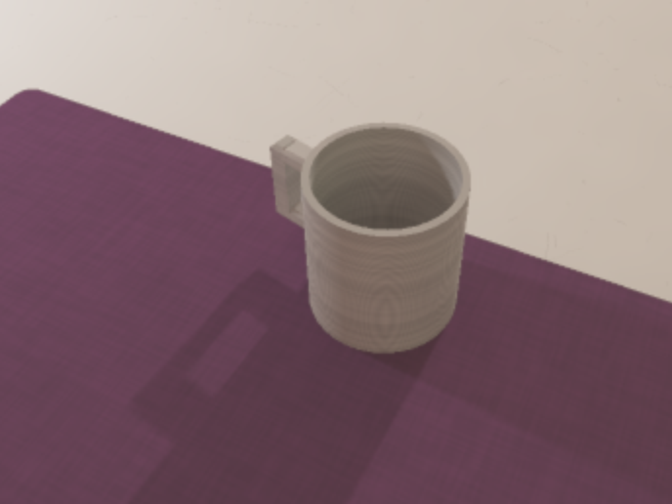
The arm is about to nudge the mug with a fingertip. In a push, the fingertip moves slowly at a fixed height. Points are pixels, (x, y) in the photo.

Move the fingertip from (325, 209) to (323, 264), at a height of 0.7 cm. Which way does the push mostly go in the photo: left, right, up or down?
down

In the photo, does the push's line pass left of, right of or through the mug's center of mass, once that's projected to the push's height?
Left of it

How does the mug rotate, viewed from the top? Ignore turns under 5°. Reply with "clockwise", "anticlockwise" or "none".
anticlockwise
